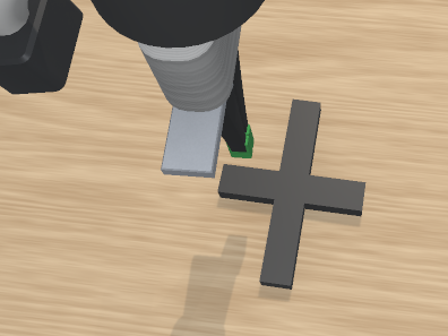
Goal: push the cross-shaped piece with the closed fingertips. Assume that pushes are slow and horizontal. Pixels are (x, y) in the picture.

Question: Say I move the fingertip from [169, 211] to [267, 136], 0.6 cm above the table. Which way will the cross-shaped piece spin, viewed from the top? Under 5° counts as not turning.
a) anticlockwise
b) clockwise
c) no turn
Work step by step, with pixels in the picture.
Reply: In the picture, it goes mostly right.
The center of mass is at [292, 190].
The push's line passes above the center of mass.
Pushing right, above the center of mass, turns it clockwise.
Answer: b
